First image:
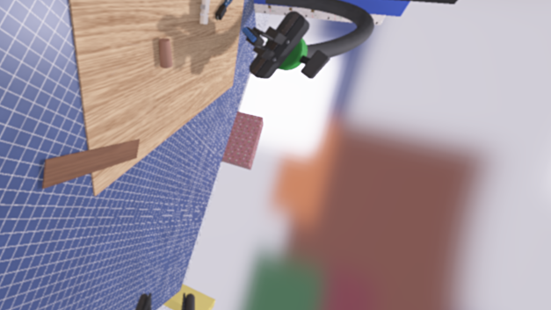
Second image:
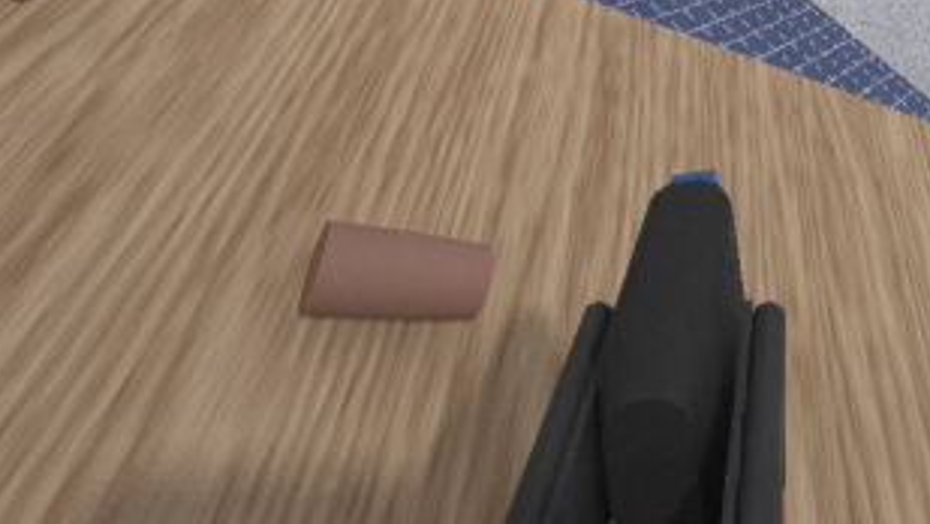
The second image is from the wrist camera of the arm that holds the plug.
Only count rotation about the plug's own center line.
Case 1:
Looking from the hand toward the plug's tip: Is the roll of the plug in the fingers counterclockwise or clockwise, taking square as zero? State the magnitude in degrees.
Counterclockwise, 8°
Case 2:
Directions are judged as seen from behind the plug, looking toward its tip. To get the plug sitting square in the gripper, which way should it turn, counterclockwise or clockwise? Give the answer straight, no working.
Clockwise
